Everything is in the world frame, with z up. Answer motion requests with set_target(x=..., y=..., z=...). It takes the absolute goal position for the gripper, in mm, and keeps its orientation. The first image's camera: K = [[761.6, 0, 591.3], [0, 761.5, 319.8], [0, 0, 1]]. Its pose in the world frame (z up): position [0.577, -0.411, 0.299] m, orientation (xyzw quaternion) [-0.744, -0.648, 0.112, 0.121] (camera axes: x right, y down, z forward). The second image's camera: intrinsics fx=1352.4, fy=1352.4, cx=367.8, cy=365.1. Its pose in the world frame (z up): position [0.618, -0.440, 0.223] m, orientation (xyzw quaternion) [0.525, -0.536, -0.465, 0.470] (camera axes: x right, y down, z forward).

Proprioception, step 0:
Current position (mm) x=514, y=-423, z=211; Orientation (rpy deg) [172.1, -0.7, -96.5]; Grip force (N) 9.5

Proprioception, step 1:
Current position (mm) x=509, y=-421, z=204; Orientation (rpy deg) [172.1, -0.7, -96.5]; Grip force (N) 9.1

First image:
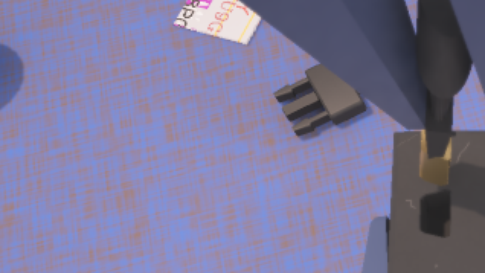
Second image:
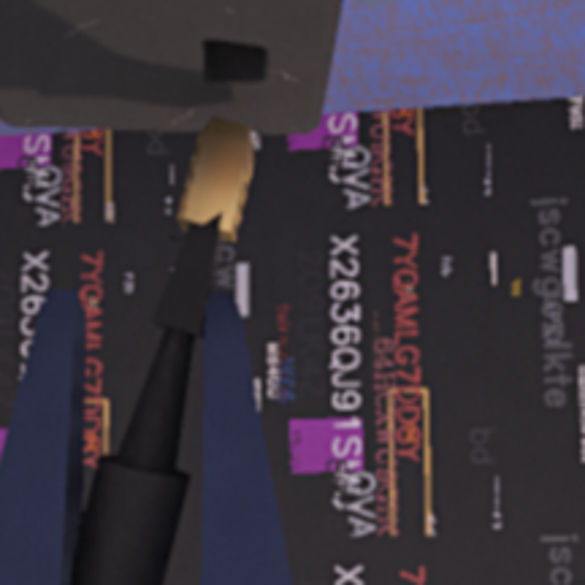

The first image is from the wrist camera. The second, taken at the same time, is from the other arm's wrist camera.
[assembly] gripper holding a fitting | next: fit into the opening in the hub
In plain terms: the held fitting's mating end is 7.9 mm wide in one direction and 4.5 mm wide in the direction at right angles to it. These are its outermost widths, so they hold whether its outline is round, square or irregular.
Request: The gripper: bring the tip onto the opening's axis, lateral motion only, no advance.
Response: set_target(x=515, y=-422, z=203)
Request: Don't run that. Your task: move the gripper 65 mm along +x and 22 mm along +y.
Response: set_target(x=574, y=-399, z=204)
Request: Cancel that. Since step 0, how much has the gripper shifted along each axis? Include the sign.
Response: x=-5, y=2, z=-7
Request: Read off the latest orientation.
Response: [172.1, -0.7, -96.5]
